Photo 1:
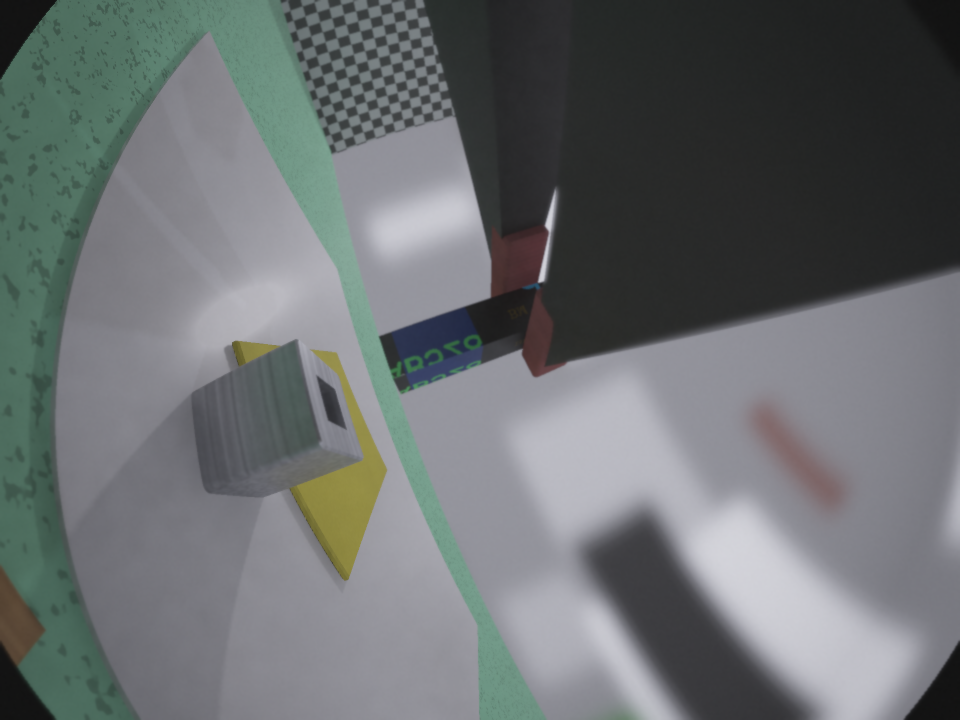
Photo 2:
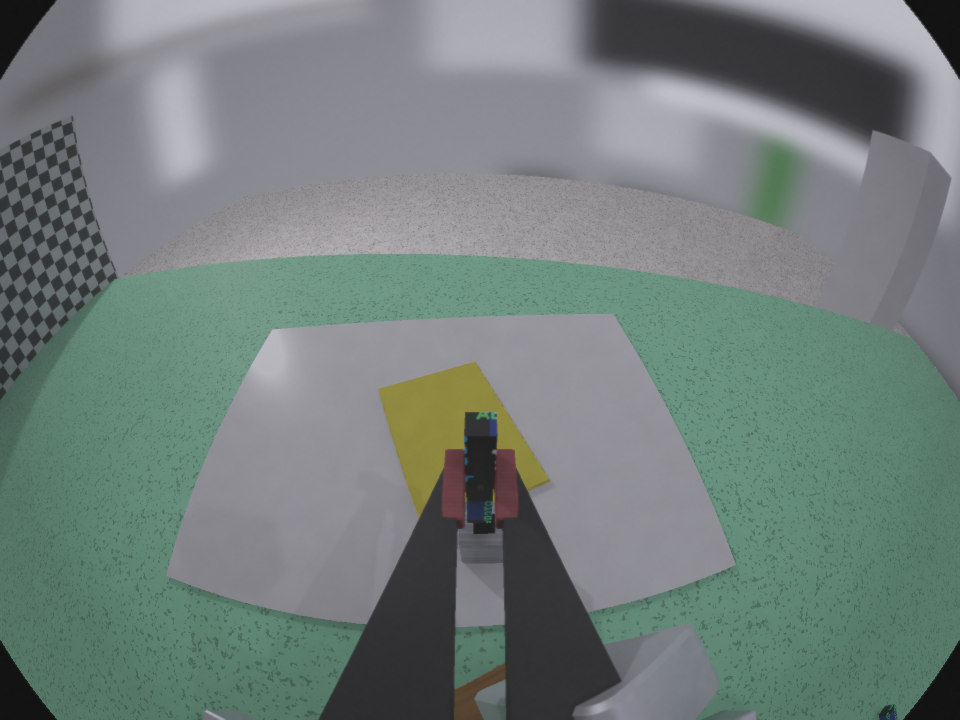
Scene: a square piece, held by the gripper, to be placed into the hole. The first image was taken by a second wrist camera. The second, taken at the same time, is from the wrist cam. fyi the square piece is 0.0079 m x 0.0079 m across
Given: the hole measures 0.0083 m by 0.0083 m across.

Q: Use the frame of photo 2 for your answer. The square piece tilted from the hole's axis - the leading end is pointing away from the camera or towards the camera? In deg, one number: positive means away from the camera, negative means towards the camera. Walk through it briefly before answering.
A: If it were straight, the square piece would be seen about 23° from end-on
It's seen about 28° from end-on
Its tail end leans 28 - 23 = 5° away from the camera, so its leading end points towards the camera
Answer: -5

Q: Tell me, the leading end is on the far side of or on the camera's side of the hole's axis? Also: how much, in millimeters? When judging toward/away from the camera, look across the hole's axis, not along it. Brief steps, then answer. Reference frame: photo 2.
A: Photo 2: leading end at (479, 512), hole at (484, 523)
Photo 1: leading end at (389, 366), hole at (331, 403)
Let g be the gap along the axis, d the offset away from photo 2's camera, and s the offset to the right in photo 2
s ≈ -1.9 mm
In photo 2 it looks 3.7 mm out along the axis: 0.37 g + 0.93 d + 0.02 s = 3.7
In photo 1 it looks 11.4 mm out along the axis: 0.95 g + 0.28 d - 0.12 s = 11.4
Solving: g = 12.0 mm, d = -0.7 mm
Answer: 0.7 mm to the camera's side
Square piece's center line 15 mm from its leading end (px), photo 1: (472, 336)
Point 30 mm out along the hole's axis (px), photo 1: (492, 336)
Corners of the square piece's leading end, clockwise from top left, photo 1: (378, 336), (387, 356), (400, 394), (392, 378)
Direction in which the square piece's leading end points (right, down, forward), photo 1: [-0.92, 0.34, -0.21]
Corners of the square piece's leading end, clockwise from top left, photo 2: (467, 502), (490, 503), (490, 522), (467, 522)
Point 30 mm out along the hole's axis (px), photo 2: (485, 487)
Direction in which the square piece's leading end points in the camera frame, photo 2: [-0.01, 0.80, 0.60]
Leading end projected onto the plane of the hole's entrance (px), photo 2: (479, 525)
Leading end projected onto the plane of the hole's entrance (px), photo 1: (327, 392)

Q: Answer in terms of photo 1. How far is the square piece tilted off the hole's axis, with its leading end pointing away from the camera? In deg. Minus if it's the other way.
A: -4

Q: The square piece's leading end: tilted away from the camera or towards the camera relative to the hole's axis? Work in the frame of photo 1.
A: Towards
